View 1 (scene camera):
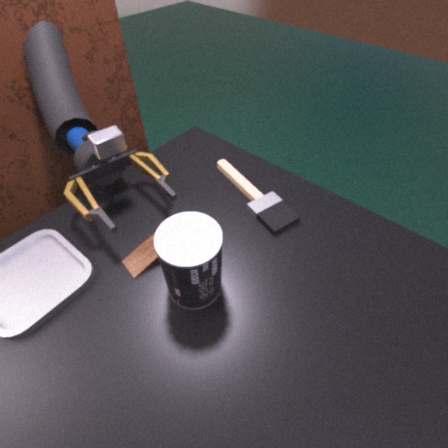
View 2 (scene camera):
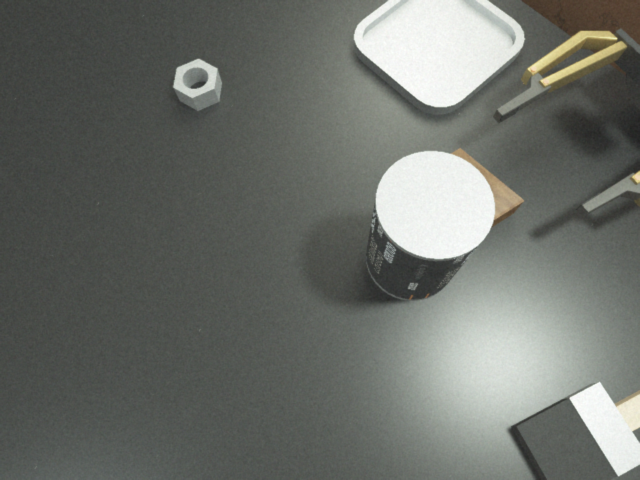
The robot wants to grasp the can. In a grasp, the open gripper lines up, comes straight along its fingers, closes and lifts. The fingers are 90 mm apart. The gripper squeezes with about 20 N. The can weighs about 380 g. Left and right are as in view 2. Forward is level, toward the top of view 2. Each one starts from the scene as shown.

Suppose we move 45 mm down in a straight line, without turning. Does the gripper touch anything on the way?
Yes

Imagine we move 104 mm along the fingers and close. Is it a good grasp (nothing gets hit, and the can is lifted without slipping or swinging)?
Yes.

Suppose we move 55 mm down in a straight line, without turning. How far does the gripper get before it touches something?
About 19 mm

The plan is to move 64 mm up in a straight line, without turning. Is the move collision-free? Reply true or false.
true
